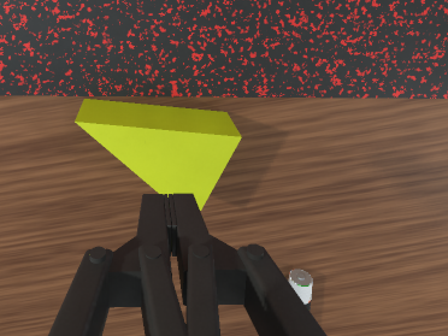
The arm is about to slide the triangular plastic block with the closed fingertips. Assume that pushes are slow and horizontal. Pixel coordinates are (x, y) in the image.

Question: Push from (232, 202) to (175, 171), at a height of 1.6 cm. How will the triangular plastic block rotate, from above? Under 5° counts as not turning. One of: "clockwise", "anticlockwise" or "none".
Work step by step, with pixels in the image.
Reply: In the image, it goes mostly left.
The center of mass is at (168, 146).
The push's line passes below the center of mass.
Pushing left, below the center of mass, turns it clockwise.
Answer: clockwise
